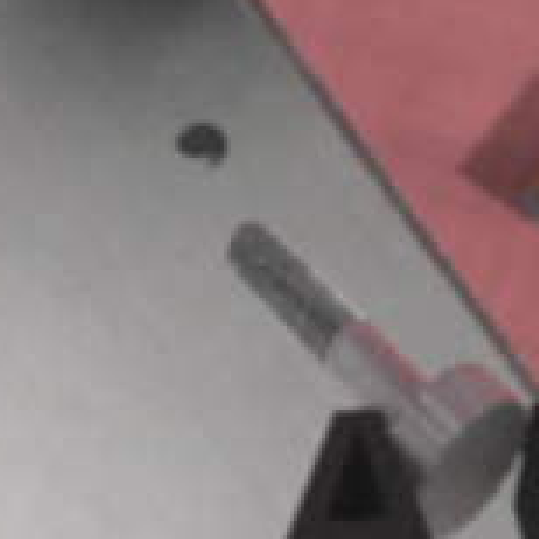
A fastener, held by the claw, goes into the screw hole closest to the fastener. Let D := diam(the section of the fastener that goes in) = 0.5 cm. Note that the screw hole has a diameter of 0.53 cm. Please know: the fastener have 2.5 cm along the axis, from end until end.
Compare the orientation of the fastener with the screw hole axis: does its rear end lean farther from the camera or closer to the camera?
Farther

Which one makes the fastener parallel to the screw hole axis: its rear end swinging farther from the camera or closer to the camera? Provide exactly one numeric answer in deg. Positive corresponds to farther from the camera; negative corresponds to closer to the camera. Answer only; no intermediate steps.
-19

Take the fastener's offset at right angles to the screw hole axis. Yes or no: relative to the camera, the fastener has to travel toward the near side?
No

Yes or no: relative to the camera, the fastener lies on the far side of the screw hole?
No

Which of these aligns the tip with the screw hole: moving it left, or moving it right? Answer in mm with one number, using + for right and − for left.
-2

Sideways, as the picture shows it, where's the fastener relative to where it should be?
Too far right

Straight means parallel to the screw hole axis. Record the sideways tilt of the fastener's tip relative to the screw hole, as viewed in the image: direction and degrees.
Left, 27°

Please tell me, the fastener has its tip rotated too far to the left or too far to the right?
Too far to the left.
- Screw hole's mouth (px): [201, 146]
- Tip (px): [245, 239]
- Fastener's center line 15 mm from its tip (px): [371, 369]
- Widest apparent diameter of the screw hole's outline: 52 px
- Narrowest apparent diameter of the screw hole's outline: 47 px
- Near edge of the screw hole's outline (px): [195, 123]
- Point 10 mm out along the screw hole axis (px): [216, 206]
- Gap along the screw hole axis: 18 mm
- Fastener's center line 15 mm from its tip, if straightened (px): [280, 365]
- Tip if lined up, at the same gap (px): [231, 264]
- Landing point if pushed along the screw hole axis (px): [213, 125]
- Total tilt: 32°
